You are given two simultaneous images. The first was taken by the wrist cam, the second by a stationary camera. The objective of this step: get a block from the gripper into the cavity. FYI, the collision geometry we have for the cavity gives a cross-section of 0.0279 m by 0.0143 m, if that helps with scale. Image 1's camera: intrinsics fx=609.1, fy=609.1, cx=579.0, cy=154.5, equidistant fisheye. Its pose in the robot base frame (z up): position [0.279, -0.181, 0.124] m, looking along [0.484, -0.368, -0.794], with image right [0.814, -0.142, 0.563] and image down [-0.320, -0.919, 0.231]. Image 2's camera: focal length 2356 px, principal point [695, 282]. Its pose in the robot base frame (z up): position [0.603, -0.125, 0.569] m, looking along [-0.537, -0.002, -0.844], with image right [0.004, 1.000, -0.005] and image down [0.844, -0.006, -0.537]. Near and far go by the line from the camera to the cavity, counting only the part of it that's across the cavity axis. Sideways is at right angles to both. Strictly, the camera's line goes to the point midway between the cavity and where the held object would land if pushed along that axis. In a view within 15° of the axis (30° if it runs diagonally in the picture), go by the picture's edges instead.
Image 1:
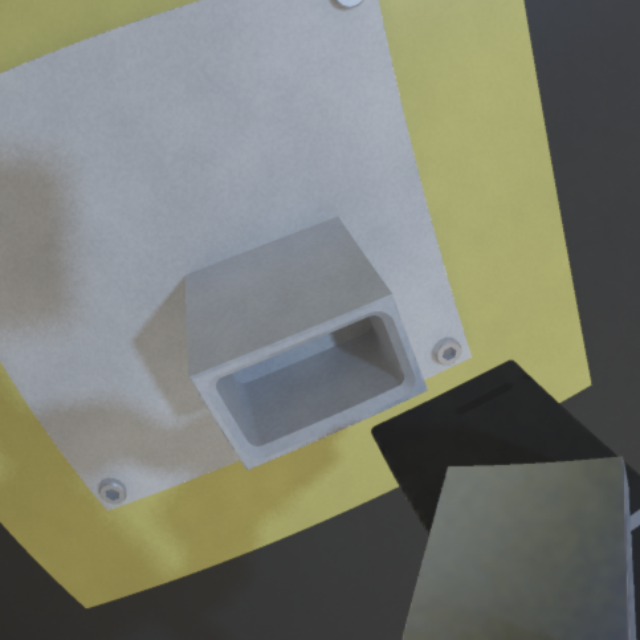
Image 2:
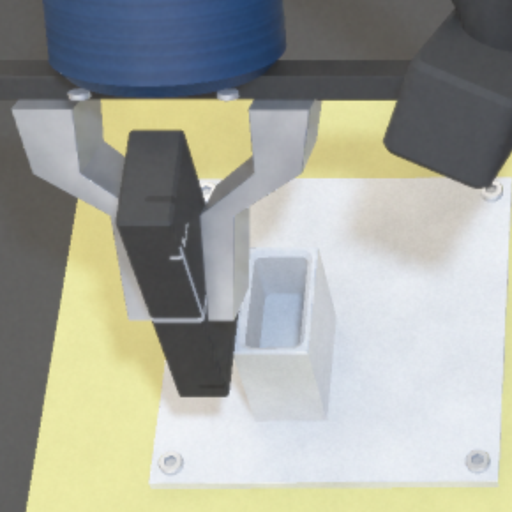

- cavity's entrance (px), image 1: [315, 388]
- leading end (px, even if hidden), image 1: [451, 417]
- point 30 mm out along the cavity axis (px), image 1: [378, 530]
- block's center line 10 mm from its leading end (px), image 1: [479, 452]
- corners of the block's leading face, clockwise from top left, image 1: [373, 426], [507, 361], [521, 407], [396, 472]
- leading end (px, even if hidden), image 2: [209, 353]
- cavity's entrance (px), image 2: [275, 298]
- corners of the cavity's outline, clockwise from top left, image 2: [253, 254], [307, 254], [298, 344], [243, 344]
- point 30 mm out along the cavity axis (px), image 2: [257, 235]
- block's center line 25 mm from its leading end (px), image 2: [192, 303]
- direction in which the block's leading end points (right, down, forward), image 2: [-0.01, 0.53, 0.85]
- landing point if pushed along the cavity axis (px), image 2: [211, 358]
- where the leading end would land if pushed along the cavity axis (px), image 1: [445, 410]
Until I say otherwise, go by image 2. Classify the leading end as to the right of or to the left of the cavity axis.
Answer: left
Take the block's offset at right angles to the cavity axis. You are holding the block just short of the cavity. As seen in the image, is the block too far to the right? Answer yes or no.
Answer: No
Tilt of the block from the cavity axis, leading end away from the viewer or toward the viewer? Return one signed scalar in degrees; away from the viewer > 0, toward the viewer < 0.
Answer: +1
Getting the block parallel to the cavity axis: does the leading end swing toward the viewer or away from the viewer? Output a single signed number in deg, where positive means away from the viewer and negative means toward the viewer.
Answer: -1
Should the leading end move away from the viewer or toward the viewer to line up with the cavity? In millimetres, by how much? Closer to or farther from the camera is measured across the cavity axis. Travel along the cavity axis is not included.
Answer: 11.7 mm away
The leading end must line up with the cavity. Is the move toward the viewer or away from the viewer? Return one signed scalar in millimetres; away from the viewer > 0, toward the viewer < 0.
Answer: +11.7
